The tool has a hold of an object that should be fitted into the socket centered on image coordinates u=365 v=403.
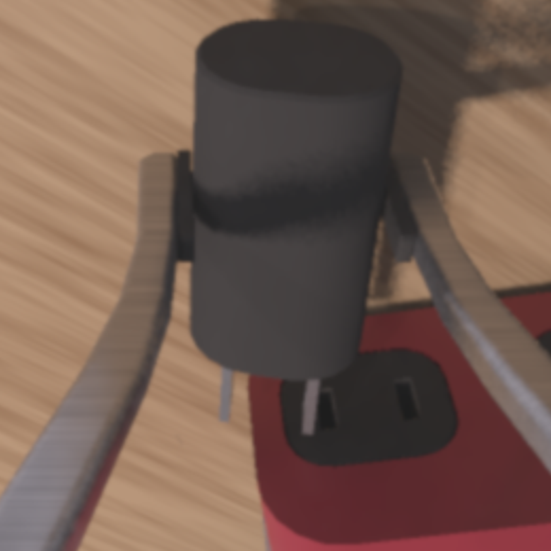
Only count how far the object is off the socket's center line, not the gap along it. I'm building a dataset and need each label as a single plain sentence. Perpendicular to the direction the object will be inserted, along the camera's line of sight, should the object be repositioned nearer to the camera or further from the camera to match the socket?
It should be repositioned further from the camera.
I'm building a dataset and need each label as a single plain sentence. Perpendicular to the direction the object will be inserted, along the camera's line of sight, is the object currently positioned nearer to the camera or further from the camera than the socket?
It is positioned nearer to the camera.
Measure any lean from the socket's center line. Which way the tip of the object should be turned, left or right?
It should be turned to the right.
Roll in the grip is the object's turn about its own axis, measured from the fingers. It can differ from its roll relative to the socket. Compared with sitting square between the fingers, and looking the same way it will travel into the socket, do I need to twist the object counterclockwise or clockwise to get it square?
counterclockwise
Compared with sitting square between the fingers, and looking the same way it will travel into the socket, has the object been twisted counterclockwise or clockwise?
clockwise
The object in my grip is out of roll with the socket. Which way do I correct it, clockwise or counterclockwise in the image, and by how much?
Counterclockwise, by 10°.
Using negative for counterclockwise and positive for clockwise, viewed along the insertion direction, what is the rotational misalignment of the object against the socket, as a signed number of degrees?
+10°
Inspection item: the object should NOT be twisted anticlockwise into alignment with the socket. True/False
False
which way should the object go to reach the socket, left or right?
right
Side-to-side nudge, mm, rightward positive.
15.4 mm
